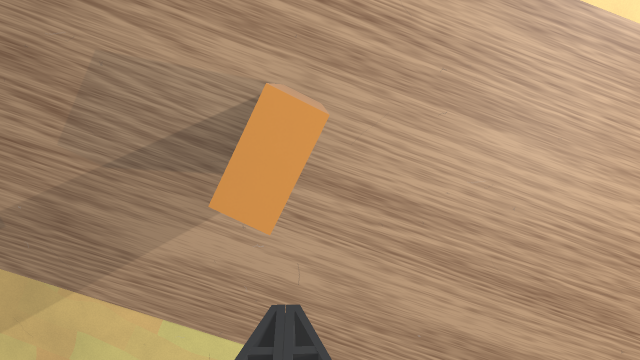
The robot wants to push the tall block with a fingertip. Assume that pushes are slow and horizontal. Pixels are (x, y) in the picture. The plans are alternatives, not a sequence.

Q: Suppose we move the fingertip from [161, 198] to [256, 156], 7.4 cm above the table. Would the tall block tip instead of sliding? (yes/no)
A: yes

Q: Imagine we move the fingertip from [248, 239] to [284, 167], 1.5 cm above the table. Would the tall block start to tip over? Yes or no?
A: No

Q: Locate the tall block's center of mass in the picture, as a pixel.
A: [278, 142]
